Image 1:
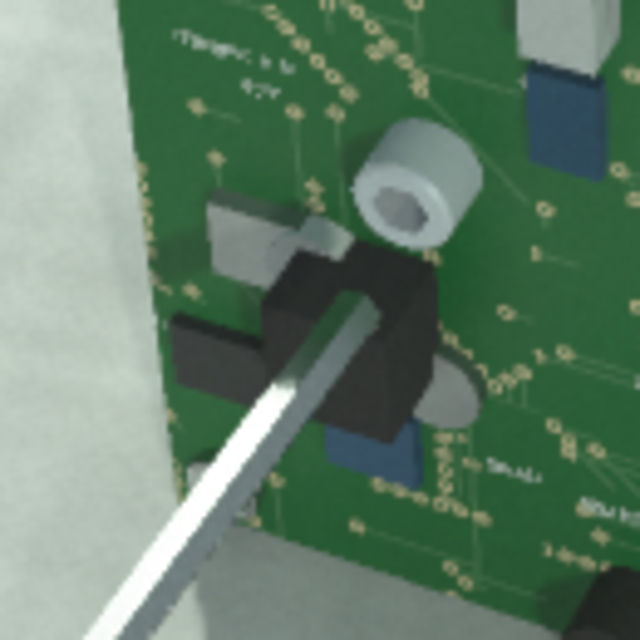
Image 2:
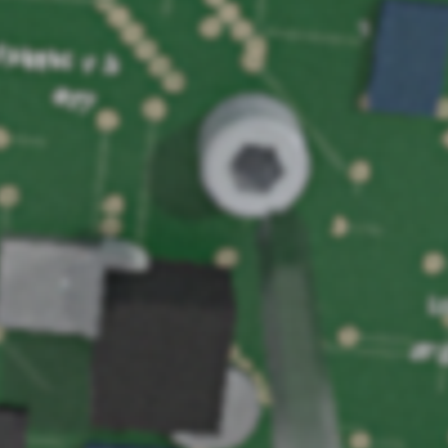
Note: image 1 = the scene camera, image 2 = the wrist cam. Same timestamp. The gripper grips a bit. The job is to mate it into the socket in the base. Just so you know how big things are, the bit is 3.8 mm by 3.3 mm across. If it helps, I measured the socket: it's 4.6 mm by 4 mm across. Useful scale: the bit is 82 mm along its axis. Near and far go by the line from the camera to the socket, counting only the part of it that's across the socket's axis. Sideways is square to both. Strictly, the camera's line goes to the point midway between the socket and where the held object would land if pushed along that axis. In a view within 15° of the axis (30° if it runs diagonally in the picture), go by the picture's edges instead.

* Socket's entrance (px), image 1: (400,210)
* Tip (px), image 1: (360,307)
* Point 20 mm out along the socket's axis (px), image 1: (274,397)
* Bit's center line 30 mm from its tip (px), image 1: (143,604)
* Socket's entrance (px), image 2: (255,169)
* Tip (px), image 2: (281,227)
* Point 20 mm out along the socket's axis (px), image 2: (277,277)
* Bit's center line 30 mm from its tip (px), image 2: (303,419)
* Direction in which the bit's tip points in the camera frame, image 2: [-0.02, -0.38, 0.92]
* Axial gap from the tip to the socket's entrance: 9.2 mm
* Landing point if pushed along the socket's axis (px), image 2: (271,180)
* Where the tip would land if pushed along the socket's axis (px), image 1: (416,222)

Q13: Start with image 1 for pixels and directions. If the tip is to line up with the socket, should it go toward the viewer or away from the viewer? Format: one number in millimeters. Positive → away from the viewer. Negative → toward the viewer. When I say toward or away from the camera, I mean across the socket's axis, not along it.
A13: -0.1

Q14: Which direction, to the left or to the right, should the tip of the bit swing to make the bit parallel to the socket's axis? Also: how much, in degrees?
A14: Left, 2 degrees

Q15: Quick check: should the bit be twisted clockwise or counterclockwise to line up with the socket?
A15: clockwise

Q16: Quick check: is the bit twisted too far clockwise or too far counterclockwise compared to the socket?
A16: counterclockwise

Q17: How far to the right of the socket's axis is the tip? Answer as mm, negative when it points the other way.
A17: 1.5

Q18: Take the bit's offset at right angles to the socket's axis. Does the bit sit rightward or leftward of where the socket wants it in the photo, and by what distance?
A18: Rightward, 1.5 mm

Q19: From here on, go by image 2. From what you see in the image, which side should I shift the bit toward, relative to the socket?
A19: The left

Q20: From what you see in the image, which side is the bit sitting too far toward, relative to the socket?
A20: The right
